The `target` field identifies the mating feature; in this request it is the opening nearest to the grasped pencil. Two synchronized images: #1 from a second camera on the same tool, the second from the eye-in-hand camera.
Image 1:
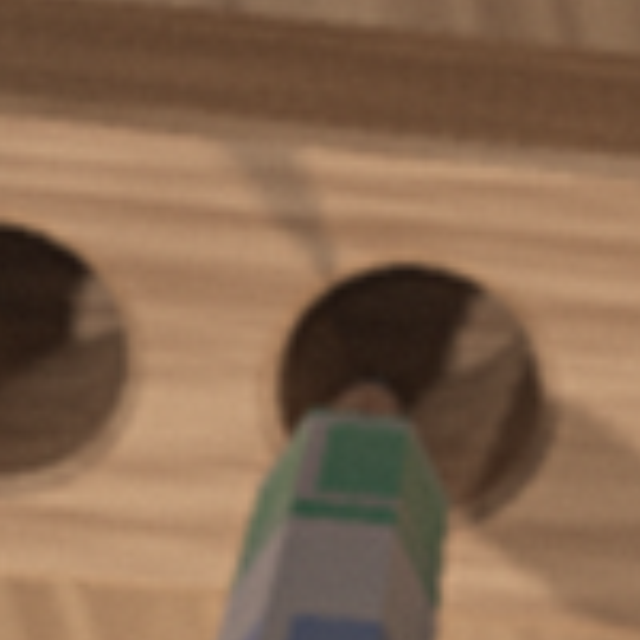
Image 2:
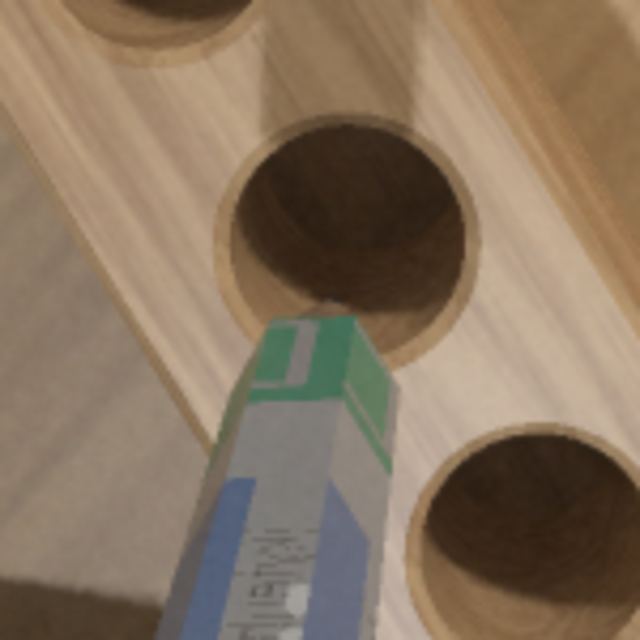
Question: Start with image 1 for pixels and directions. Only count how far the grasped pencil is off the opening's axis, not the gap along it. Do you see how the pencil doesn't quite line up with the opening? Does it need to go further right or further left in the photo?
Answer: It needs to go further right.
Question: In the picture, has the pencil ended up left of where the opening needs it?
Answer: Yes
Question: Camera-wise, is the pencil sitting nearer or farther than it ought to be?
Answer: nearer
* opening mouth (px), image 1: [408, 397]
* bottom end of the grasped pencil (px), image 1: [374, 384]
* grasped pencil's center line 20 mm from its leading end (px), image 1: [353, 497]
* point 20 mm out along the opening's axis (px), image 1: [391, 508]
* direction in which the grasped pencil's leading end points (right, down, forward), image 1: [0.00, -0.35, 0.94]
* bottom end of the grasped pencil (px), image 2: [332, 304]
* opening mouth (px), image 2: [346, 246]
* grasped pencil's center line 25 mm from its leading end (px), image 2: [308, 421]
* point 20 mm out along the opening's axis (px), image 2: [331, 327]
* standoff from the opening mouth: 5 mm
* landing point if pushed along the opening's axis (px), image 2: [336, 286]
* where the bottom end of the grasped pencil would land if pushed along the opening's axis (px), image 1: [378, 361]
